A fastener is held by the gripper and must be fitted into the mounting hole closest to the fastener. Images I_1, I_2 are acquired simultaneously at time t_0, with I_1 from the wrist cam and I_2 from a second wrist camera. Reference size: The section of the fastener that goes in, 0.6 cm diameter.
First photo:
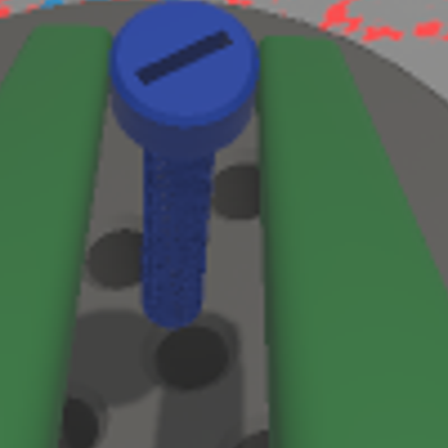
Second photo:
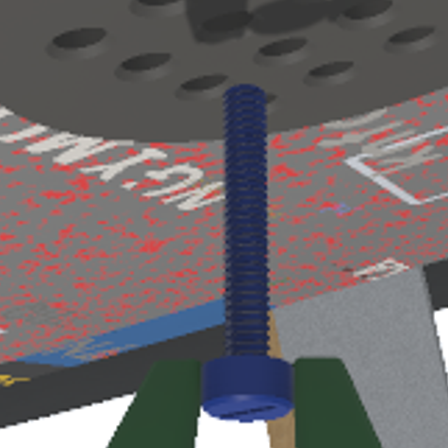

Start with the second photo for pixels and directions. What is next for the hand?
Swing the fastener's back end 10 degrees right and 9 degrees farther from the camera, pivoting on its leading end. Move the fastener 1 mm farther from the camera. Then push it straight in.
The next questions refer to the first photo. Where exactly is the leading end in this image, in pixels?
x=171, y=302
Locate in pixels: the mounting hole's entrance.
x=189, y=350
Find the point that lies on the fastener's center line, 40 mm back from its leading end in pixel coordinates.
x=182, y=87
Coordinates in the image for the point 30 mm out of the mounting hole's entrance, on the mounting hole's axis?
x=138, y=170
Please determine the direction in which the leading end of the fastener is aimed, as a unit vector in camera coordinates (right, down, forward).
[-0.03, 0.59, 0.80]
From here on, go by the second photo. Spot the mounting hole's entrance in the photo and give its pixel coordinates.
x=229, y=28
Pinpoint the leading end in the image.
x=244, y=94
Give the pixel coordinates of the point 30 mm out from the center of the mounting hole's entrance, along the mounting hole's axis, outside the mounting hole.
x=273, y=230
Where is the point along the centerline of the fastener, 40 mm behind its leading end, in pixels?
x=247, y=377
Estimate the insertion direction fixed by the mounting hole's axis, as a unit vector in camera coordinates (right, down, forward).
[-0.20, -0.96, 0.22]
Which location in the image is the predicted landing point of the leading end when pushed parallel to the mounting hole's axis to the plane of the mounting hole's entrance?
x=229, y=24
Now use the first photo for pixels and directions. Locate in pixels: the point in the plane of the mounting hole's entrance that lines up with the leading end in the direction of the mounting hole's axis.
x=188, y=360
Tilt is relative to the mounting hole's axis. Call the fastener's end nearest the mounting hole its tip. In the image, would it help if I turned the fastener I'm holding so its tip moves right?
Yes
